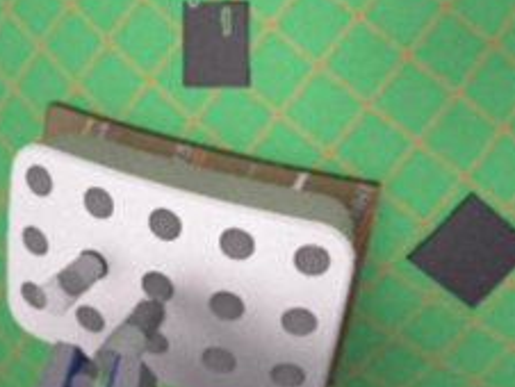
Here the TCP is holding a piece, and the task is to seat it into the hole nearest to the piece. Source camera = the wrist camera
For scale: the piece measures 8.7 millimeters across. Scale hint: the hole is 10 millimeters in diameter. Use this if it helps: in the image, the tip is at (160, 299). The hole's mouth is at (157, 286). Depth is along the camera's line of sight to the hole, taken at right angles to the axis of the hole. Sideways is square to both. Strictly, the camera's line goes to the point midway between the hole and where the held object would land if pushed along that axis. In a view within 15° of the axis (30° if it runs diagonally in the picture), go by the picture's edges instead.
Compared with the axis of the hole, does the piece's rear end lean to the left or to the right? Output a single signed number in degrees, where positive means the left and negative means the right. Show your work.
Tip at (160, 299)
30 mm back along its center line: (119, 353)
If it were straight, that would be at (120, 353)
The difference has a component of 0.9 px to the left
At about 4.5 px/mm, that's 0.9 / 4.5 = 0.2 mm
Its rear end leans asin(0.2 / 30) = 0° that way
So: 0

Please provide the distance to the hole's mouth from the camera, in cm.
15.8 cm

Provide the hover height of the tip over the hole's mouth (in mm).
3.4 mm

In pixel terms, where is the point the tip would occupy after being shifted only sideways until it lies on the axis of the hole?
(153, 291)

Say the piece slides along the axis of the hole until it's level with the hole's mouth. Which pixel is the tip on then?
(164, 293)
